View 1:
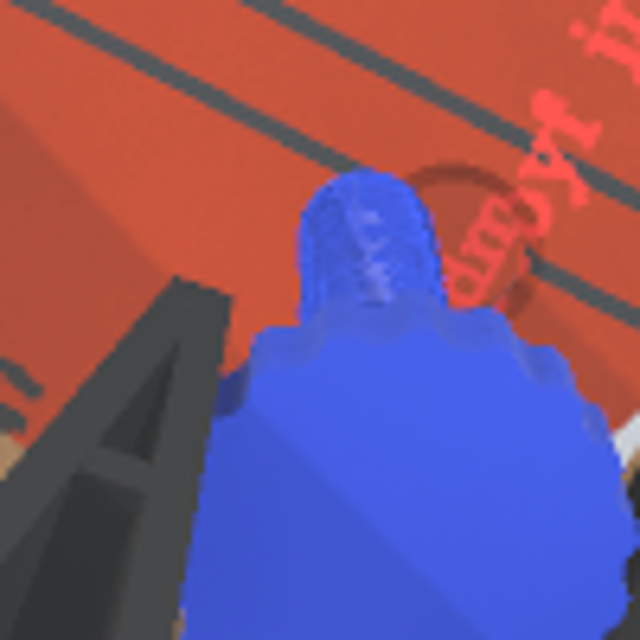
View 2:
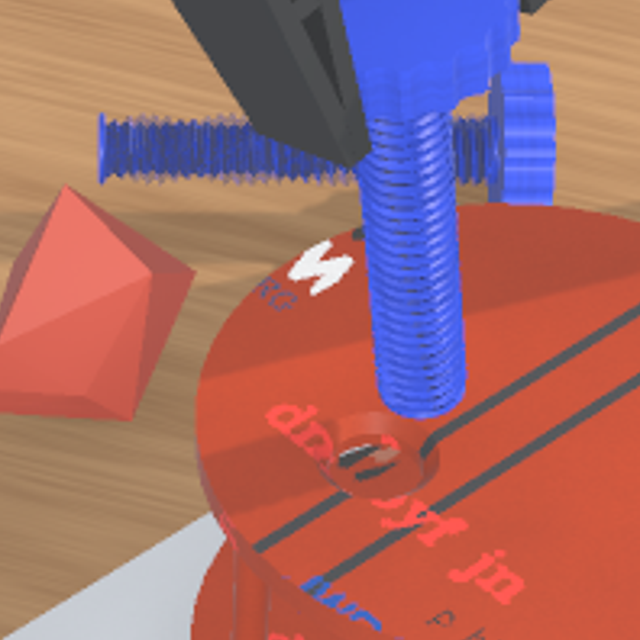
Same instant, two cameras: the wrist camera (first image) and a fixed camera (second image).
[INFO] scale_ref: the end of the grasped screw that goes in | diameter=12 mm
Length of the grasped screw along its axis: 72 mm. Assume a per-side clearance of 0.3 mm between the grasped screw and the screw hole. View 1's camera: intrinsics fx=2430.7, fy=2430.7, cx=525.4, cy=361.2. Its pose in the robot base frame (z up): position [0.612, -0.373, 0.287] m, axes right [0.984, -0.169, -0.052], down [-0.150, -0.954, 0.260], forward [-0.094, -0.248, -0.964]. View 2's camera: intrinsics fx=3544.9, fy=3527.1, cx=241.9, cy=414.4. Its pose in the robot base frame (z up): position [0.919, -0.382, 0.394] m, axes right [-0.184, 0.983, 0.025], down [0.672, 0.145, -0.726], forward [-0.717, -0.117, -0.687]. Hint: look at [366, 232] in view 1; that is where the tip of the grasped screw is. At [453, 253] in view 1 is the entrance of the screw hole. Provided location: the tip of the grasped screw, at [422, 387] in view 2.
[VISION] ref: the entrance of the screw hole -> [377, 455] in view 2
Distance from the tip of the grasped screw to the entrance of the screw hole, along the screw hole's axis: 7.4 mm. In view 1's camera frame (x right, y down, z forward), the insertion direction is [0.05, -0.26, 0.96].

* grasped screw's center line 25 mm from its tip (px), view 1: [375, 319]
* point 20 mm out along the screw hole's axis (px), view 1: [433, 305]
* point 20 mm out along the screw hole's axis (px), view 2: [385, 342]
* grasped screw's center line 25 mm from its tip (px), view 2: [412, 258]
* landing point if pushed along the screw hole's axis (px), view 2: [418, 427]
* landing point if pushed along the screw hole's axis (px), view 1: [375, 215]
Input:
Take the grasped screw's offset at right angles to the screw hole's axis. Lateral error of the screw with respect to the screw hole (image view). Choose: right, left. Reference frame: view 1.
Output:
Left
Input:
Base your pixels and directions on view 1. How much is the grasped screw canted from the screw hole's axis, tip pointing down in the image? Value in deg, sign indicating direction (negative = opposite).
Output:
-4
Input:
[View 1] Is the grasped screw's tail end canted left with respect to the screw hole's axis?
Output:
no
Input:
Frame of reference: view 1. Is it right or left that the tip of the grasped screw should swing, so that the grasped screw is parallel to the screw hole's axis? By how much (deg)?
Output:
8° right
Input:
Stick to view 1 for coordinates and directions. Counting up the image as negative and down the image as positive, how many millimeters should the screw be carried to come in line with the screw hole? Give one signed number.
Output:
+3.4 mm
